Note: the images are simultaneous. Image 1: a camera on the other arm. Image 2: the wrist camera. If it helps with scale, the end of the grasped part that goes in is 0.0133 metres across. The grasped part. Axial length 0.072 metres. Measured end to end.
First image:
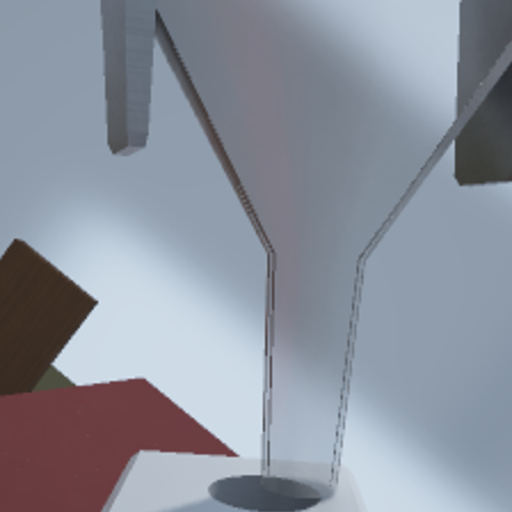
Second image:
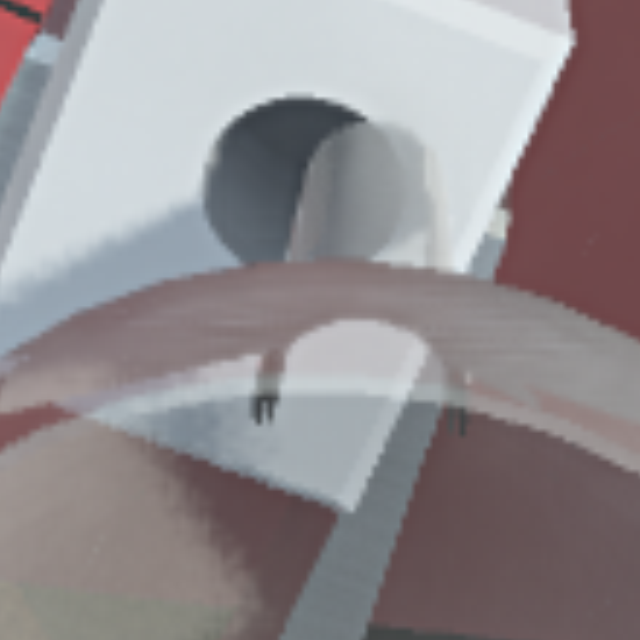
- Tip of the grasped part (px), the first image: (298, 485)
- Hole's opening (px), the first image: (264, 492)
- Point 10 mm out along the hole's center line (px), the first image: (269, 421)
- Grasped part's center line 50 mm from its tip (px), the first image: (326, 118)
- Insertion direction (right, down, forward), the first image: [-0.07, 0.99, 0.13]
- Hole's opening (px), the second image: (303, 191)
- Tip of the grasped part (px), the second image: (375, 185)
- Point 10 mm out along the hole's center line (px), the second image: (294, 250)
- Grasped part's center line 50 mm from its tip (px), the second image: (349, 582)
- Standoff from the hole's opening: 0 mm
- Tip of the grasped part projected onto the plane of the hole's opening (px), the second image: (375, 183)
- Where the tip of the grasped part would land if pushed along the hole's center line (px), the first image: (298, 488)
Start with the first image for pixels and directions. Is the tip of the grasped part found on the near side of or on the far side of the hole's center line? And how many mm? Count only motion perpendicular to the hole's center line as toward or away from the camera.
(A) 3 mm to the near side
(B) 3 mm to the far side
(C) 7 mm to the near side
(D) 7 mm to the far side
B
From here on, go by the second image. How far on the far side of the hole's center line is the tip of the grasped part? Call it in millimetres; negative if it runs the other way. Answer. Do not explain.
-1
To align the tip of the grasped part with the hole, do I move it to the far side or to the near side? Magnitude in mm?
Far side, 1 mm
